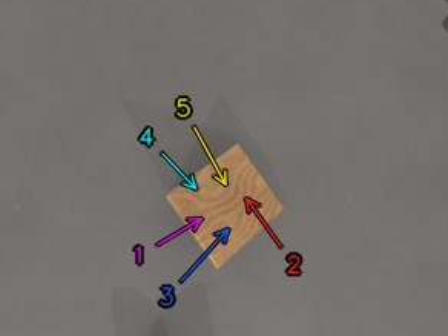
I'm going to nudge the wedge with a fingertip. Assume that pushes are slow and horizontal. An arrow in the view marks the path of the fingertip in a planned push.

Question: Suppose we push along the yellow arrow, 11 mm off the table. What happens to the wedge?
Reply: It slides, and turns clockwise by about 25° (seen from above).

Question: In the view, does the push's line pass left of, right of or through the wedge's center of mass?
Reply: Right of it

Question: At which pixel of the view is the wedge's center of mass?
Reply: (216, 209)

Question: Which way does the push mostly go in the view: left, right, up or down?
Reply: down

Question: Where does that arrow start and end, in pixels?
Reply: From (194, 126) to (225, 184)
